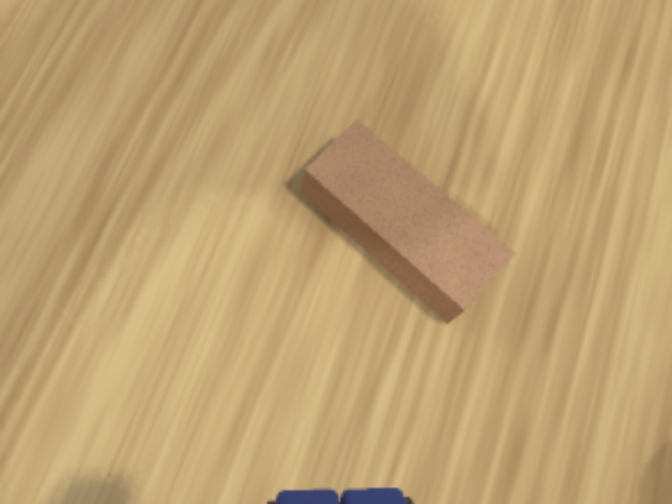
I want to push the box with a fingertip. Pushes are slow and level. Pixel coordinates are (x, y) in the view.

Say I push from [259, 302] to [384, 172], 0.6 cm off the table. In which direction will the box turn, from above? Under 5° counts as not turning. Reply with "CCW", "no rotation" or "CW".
CW
